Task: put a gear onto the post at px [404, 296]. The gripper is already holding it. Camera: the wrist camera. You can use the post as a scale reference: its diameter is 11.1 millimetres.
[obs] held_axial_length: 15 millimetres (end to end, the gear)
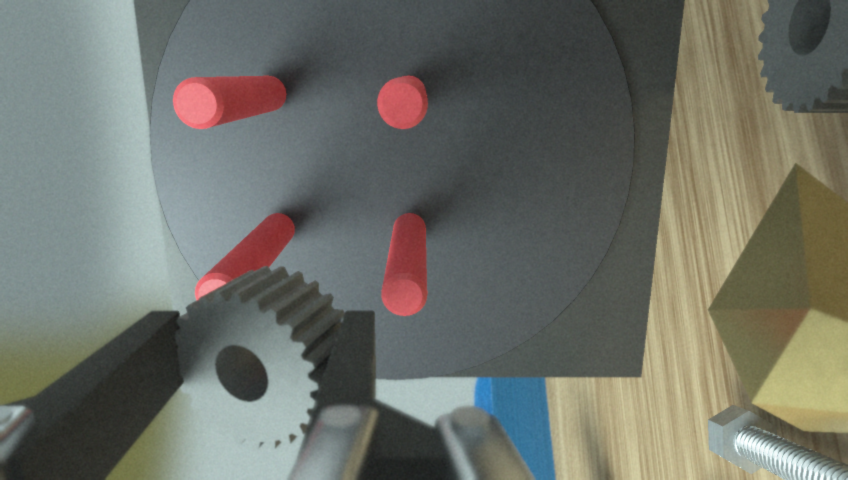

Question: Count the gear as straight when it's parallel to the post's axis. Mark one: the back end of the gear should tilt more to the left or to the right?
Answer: right
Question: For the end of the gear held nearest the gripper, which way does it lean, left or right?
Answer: left
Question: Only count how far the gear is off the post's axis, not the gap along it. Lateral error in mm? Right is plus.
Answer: -22.0 mm
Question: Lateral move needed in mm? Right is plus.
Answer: 22.0 mm
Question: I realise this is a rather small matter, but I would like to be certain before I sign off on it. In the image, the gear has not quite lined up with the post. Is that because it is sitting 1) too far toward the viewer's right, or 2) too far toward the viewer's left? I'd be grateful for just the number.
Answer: 2
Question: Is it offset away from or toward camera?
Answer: Away
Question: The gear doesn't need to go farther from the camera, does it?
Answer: No, it doesn't.
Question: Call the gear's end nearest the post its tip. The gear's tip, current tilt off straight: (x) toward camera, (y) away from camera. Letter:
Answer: x
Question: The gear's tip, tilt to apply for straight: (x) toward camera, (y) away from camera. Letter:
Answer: y
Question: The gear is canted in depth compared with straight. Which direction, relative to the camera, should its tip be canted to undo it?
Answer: Away from the camera
